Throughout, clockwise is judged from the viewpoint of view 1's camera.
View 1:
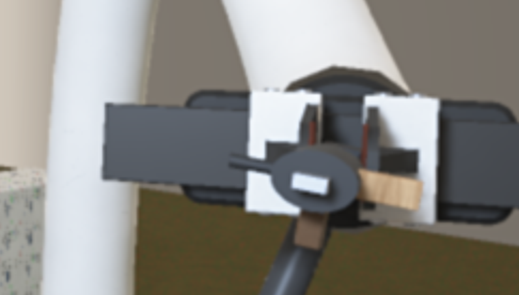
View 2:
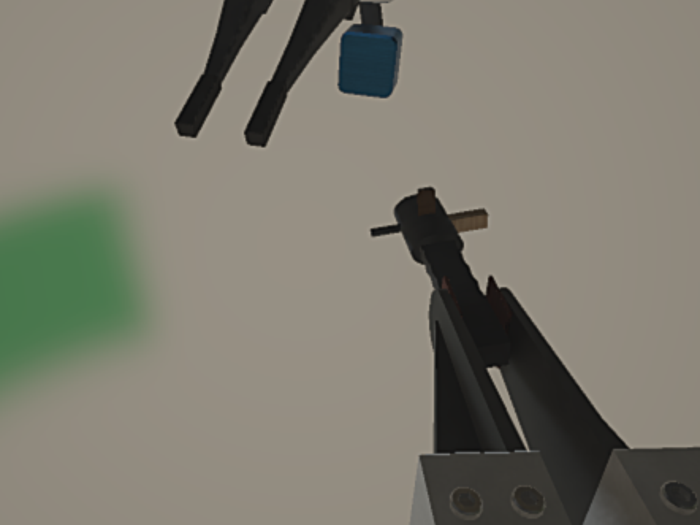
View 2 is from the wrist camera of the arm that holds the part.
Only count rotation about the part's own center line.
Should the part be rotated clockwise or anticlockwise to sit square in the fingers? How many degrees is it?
Anticlockwise, 7°
